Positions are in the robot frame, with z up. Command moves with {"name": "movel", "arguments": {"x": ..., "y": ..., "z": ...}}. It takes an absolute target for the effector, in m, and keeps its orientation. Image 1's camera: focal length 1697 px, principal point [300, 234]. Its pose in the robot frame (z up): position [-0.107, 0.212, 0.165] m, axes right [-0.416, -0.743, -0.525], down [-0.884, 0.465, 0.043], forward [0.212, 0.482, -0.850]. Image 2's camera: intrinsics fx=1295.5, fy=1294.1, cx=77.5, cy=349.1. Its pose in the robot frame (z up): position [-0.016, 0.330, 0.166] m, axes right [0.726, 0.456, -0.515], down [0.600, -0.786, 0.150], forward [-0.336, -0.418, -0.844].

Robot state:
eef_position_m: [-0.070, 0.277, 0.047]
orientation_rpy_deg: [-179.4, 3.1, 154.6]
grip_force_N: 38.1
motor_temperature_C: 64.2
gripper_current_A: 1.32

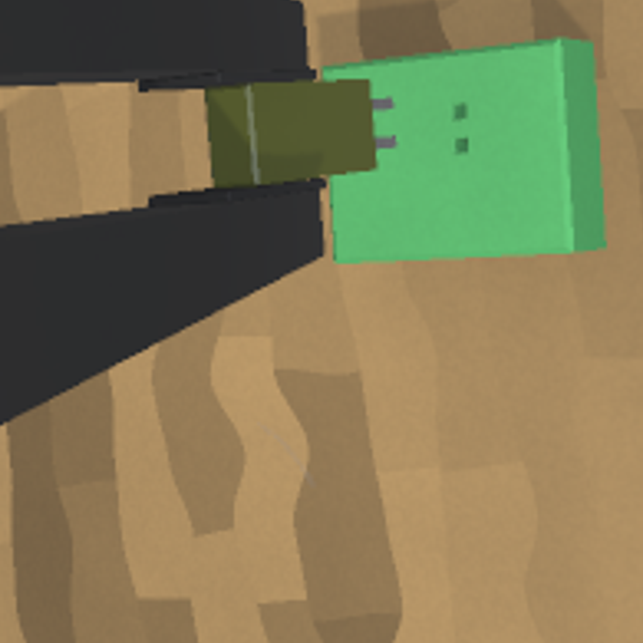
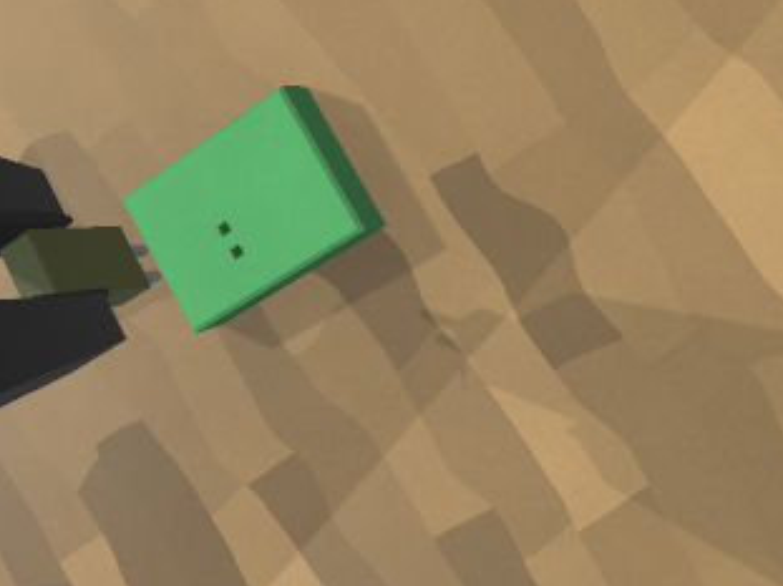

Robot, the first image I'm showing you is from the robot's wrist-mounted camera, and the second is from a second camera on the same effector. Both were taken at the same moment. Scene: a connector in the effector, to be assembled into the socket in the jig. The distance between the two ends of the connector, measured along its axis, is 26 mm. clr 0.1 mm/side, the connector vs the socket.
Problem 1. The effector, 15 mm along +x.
{"name": "movel", "arguments": {"x": -0.055, "y": 0.277, "z": 0.047}}
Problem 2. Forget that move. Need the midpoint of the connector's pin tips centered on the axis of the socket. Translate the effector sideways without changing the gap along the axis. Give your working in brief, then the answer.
Now at [-0.070, 0.277, 0.047]
Move by [0.001, 0.002, 0.000]
x: -0.070 + 0.001 = -0.069
y: 0.277 + 0.002 = 0.279
z: 0.047 + 0.000 = 0.047
Final answer: {"name": "movel", "arguments": {"x": -0.069, "y": 0.279, "z": 0.047}}
